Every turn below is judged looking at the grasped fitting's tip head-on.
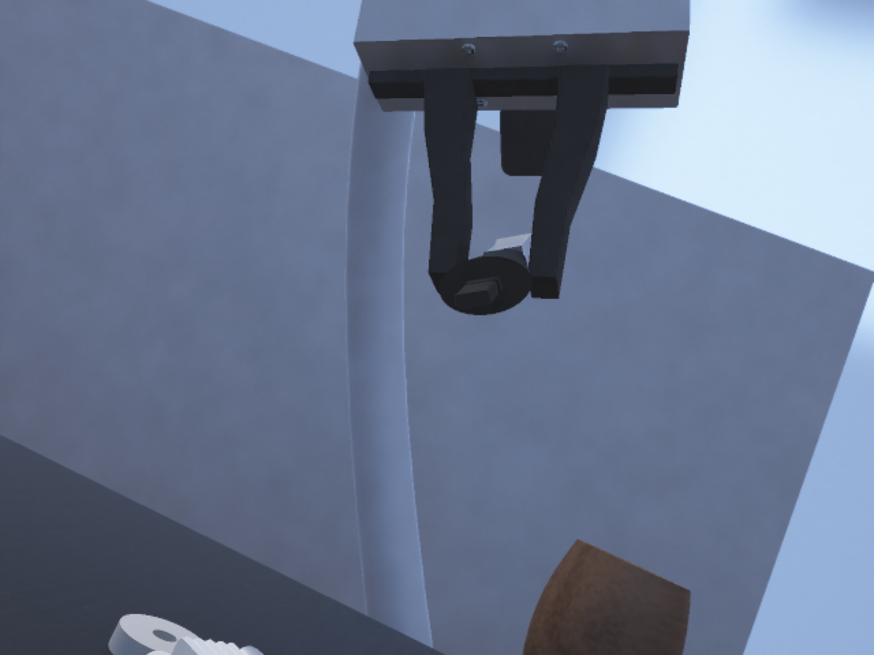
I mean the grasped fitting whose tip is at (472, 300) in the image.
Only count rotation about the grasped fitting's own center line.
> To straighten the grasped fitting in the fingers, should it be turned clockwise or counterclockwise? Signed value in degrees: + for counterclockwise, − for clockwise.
-12
